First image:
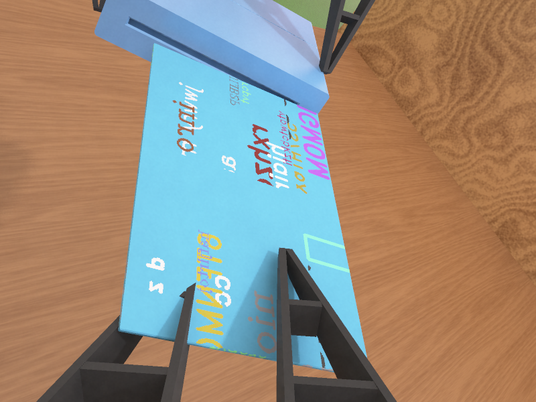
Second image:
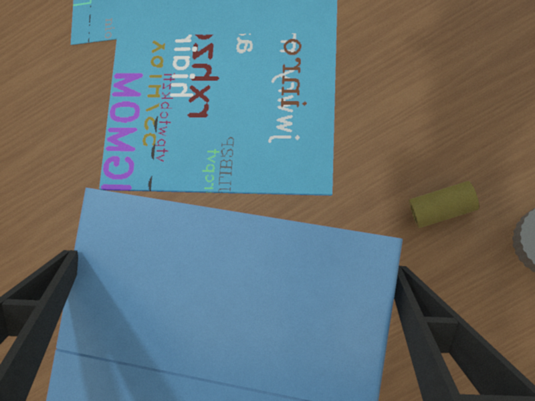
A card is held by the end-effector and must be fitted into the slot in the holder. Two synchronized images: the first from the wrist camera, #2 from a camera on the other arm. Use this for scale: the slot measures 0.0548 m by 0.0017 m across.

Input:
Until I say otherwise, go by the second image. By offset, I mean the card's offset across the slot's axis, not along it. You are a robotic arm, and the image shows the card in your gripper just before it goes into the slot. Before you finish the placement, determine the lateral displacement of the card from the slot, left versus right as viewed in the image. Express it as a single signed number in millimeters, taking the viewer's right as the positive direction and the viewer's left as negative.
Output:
-7.7 mm
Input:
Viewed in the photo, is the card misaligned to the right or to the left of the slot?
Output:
Left
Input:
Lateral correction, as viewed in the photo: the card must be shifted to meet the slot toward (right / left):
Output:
Right
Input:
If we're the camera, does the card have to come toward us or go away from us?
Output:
toward us
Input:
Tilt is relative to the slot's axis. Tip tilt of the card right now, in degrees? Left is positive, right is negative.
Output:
-6°
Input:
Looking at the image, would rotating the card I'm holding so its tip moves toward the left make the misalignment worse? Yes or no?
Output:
No
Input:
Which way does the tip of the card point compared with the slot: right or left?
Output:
Right
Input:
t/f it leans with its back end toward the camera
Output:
false
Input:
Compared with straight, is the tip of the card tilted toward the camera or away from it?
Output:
The tip is tilted 9° toward the camera.
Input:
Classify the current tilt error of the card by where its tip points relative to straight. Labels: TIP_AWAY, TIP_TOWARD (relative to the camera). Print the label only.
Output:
TIP_TOWARD
